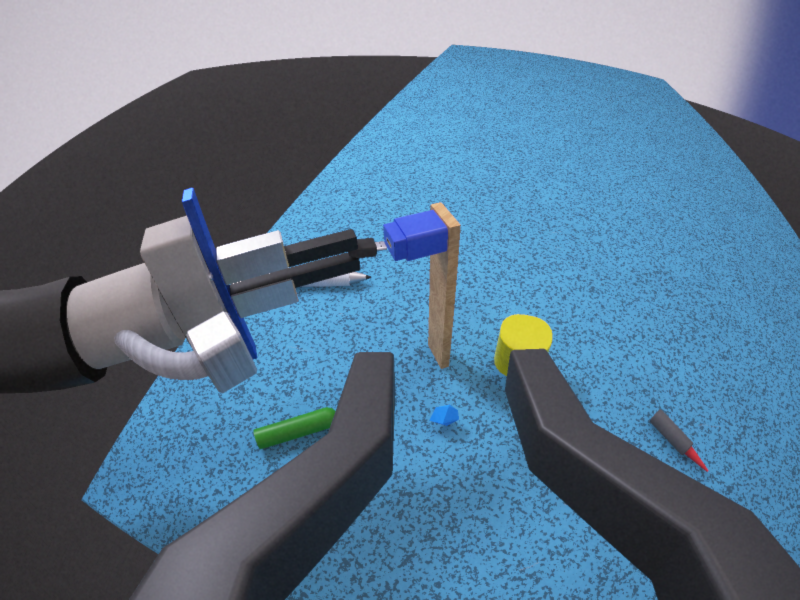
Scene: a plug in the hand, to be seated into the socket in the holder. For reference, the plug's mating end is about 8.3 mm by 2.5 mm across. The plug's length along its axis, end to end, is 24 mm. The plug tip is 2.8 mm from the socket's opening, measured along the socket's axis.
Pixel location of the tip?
(385, 245)
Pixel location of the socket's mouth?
(389, 242)
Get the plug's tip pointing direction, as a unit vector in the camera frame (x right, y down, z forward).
[0.96, -0.13, 0.25]
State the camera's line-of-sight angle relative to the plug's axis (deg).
76
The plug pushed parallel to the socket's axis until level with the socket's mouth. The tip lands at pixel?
(389, 244)
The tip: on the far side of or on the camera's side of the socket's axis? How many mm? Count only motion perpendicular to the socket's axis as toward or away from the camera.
Can't tell exactly from this view: somewhere between 4.0 mm to the camera's side and 8.0 mm to the far side. I'd look again from closer, or from another side.
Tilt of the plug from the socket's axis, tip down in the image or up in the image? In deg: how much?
8° down
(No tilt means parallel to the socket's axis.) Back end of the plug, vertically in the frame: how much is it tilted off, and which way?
8°, up
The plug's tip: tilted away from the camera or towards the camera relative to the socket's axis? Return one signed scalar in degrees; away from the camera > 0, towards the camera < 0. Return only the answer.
1
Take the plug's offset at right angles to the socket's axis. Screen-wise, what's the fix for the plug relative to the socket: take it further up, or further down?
Take it further up on the screen.
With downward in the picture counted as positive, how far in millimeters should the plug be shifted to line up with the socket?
-1.3 mm
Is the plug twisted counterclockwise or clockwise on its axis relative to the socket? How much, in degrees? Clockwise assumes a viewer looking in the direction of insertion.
Can't tell exactly from this view: probably between 23° clockwise and 14° counterclockwise. I'd look again from closer, or from another side.
